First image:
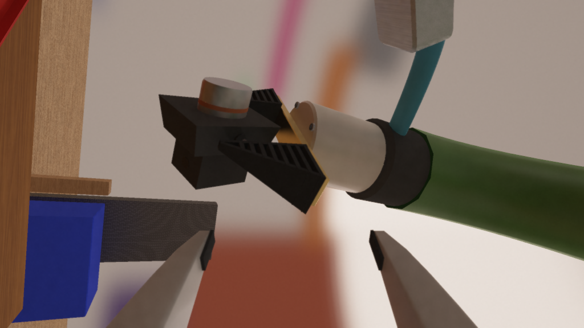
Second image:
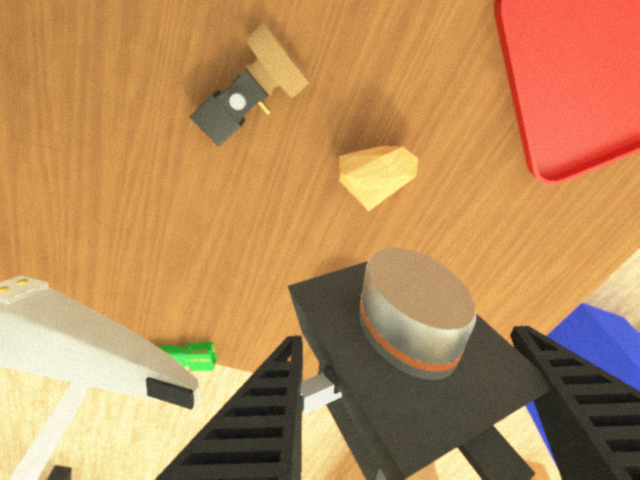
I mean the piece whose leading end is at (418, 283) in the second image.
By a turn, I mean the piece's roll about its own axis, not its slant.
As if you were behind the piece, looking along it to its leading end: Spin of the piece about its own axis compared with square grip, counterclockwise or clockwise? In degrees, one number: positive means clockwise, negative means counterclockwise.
27

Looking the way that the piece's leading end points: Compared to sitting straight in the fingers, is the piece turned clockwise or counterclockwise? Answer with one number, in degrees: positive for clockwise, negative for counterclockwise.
27

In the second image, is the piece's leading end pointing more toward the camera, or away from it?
Toward

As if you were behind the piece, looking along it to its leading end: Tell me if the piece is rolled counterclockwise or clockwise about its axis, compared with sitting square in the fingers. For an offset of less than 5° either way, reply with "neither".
Clockwise
